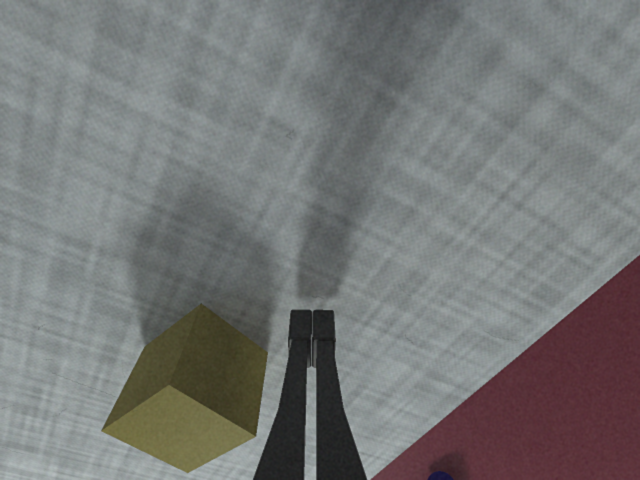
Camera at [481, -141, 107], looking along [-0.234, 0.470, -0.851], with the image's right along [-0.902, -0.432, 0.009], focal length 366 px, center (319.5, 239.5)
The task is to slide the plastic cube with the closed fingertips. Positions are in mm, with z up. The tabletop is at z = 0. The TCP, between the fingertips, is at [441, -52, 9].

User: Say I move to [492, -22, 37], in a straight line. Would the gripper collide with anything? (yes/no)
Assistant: yes
